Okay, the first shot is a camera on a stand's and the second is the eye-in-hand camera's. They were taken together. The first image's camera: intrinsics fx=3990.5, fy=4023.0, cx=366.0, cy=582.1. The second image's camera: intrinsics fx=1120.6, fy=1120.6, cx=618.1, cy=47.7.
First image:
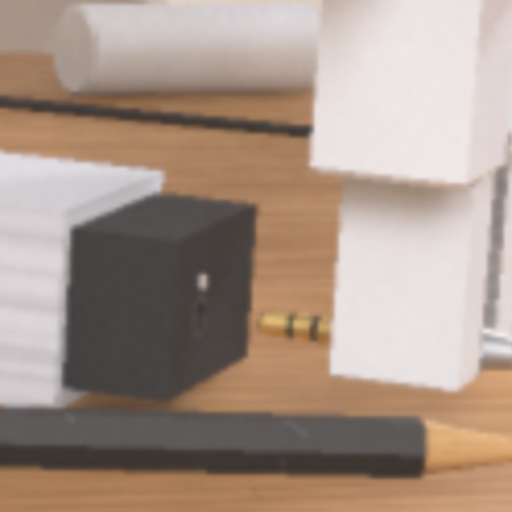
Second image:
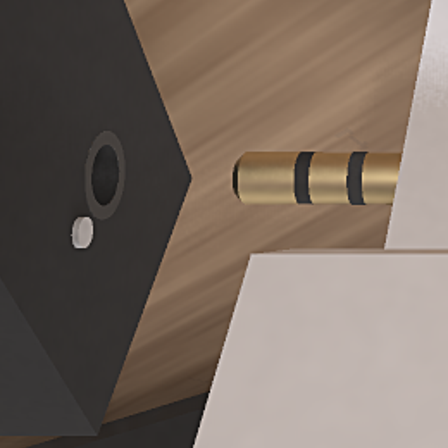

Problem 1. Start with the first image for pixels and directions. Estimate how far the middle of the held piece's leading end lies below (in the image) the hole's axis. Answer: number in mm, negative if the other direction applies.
-0.2
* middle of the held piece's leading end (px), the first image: (261, 322)
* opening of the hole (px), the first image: (199, 316)
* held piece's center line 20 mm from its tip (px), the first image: (398, 339)
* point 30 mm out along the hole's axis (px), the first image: (404, 341)
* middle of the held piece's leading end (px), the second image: (238, 177)
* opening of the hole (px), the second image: (105, 175)
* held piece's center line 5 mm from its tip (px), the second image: (312, 178)
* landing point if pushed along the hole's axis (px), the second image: (103, 177)
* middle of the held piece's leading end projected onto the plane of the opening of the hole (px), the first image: (199, 314)
